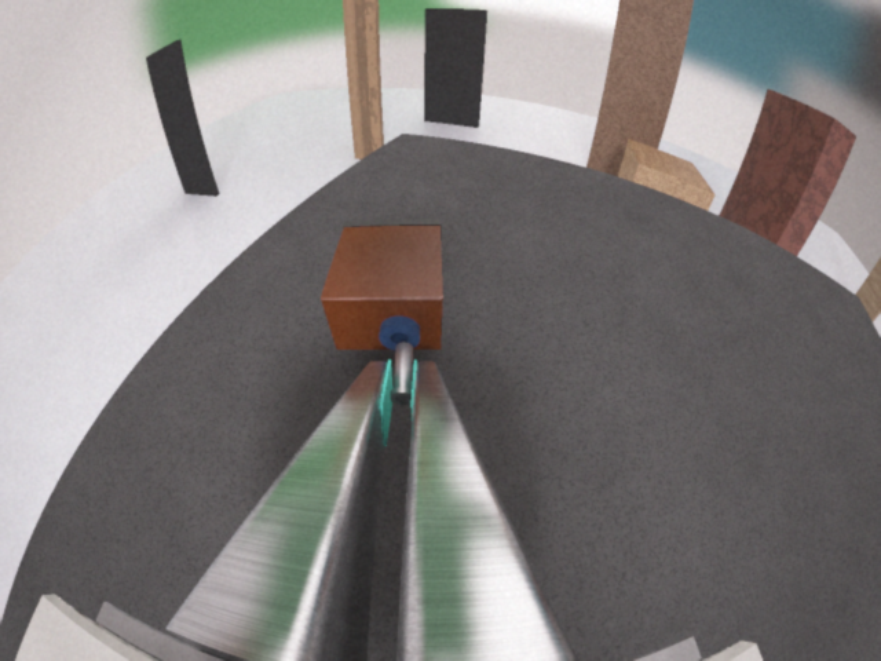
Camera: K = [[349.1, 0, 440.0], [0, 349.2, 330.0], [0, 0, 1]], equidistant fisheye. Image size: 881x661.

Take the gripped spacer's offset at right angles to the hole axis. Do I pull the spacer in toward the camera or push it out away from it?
Pull it in toward the camera, 3.1 mm.
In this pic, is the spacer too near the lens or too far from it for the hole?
Too far
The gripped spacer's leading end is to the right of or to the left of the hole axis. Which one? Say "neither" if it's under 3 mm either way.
neither
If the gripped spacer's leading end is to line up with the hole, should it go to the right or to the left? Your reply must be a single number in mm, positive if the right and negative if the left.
-2.1
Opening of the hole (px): [399, 338]
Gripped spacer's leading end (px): [404, 347]
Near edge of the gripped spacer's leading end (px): [404, 342]
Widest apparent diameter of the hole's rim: 18 px
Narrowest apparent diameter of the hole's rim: 12 px
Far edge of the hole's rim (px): [399, 344]
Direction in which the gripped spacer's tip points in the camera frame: [-0.03, -0.76, 0.65]
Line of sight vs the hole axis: 51°
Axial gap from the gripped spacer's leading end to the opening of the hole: 1.9 mm
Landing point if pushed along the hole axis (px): [404, 343]
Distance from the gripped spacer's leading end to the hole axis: 3.8 mm
